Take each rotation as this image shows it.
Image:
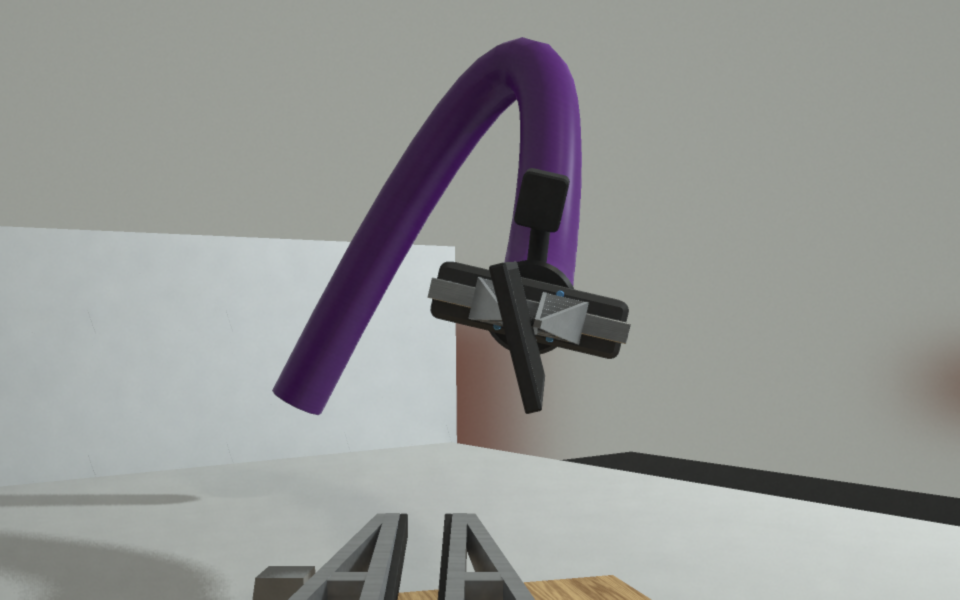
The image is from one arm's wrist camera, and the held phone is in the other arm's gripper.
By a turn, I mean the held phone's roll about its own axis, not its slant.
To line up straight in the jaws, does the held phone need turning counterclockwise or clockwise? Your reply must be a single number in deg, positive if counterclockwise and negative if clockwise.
-27.0
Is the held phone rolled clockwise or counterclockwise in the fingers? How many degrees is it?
Counterclockwise, 27.0 degrees
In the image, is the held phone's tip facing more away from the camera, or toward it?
Toward
